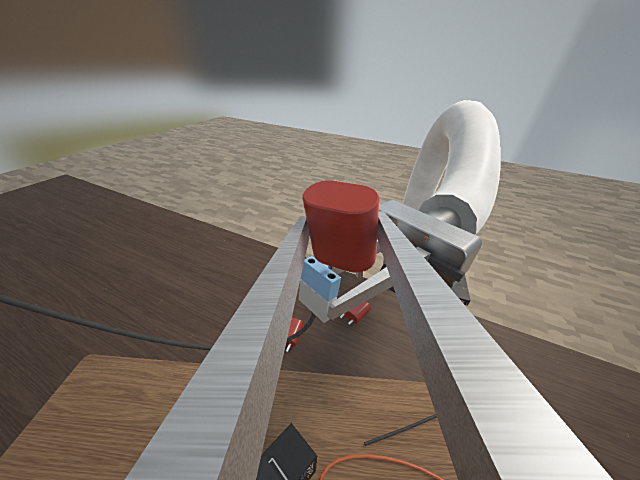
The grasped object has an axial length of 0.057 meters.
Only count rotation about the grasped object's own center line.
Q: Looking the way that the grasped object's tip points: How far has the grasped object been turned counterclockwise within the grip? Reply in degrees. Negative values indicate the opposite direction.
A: -25
